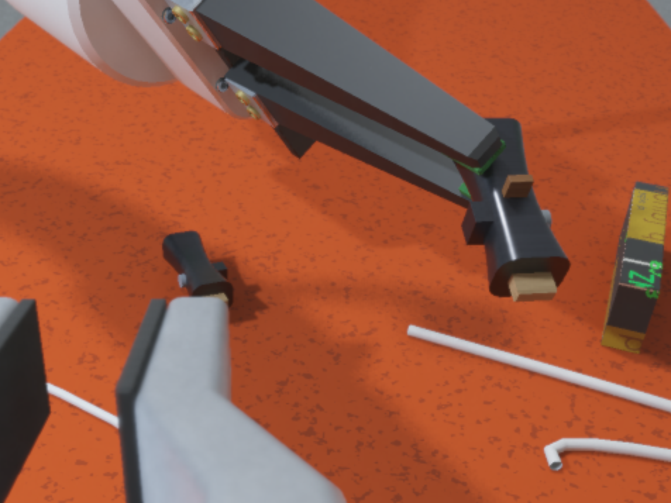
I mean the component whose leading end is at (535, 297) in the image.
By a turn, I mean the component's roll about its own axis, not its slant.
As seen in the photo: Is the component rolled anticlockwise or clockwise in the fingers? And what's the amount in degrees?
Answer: clockwise, 32°
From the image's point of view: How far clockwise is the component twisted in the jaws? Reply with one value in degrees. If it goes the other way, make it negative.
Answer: 32
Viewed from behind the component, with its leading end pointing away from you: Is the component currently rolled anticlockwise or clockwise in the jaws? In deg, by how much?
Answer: anticlockwise, 32°
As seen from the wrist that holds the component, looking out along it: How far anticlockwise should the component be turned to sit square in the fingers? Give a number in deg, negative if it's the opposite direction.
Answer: -32
